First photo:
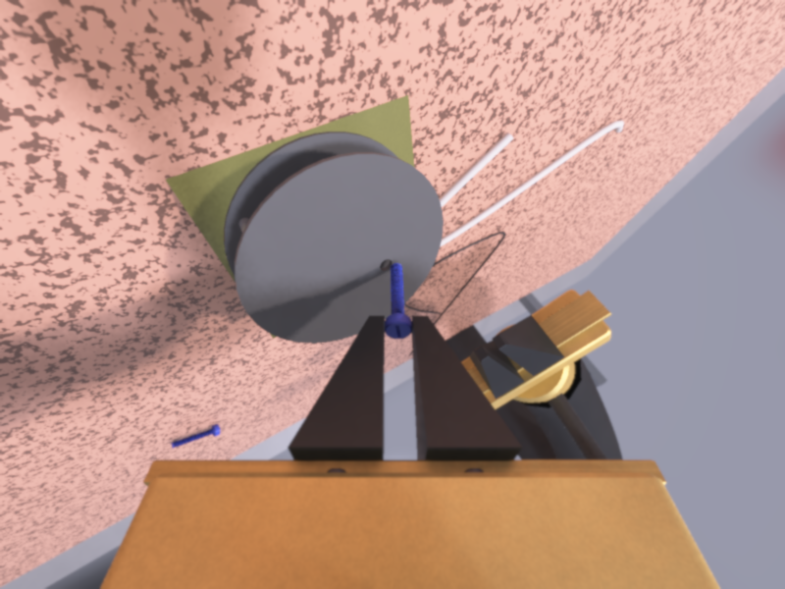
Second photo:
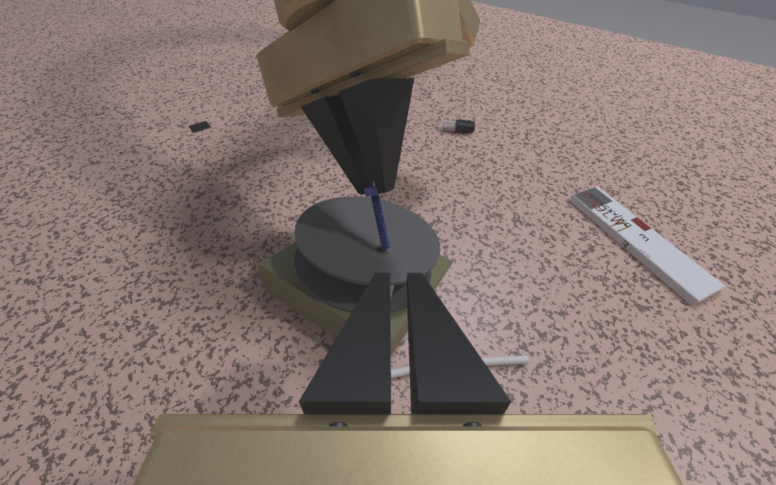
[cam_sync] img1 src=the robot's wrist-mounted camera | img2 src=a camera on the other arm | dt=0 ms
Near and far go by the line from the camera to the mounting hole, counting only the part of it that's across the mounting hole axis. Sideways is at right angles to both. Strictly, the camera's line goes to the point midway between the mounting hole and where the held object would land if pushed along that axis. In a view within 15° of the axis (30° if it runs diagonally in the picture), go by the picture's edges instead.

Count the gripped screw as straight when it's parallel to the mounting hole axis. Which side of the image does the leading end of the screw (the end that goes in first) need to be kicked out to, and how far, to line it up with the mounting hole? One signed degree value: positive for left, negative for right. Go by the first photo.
24.1°

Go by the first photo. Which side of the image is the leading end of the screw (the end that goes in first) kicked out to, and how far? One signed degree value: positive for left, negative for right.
-24.1°

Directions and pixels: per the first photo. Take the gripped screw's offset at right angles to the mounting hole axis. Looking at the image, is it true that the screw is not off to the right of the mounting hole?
No

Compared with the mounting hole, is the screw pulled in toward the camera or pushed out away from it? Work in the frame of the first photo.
Pushed out

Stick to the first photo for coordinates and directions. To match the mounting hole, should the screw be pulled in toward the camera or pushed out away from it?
Pulled in

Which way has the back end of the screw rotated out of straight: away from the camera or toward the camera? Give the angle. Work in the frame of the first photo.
Toward the camera, 15.9°

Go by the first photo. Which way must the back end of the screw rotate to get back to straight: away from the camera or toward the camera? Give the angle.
Away from the camera, 15.9°

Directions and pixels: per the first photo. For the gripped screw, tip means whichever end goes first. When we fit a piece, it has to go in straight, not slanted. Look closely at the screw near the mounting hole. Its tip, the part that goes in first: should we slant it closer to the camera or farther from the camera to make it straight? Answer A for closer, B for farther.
A
